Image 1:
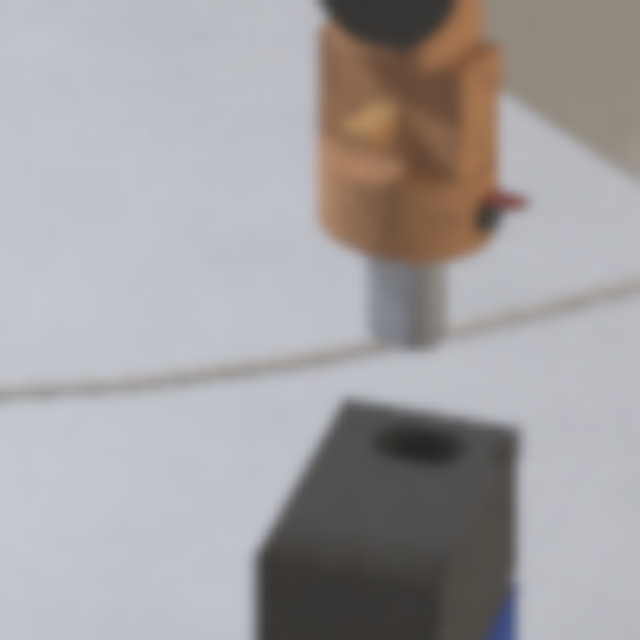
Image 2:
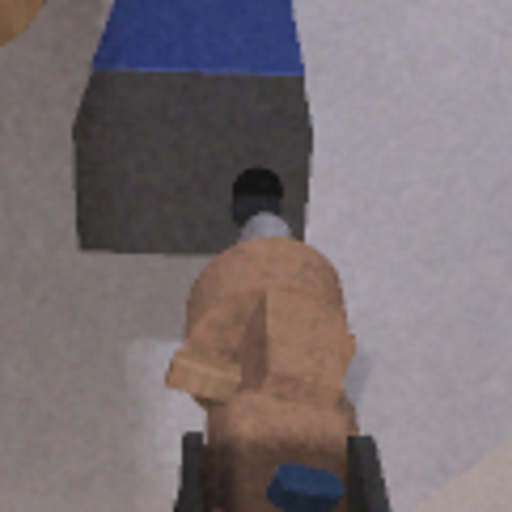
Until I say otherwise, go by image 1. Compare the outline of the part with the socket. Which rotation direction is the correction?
Counterclockwise
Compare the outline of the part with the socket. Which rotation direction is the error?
Clockwise
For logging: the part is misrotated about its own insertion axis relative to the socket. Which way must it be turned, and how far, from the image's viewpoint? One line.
counterclockwise 17 degrees
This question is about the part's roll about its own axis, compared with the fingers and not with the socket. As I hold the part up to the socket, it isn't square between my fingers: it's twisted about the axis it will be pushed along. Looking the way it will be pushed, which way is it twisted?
Clockwise
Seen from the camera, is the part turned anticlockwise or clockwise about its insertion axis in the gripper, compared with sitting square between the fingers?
Clockwise
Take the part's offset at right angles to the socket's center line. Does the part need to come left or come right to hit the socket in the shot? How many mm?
Right, 2 mm
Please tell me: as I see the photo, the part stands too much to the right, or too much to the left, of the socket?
Too much to the left
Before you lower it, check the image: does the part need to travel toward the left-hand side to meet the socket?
No
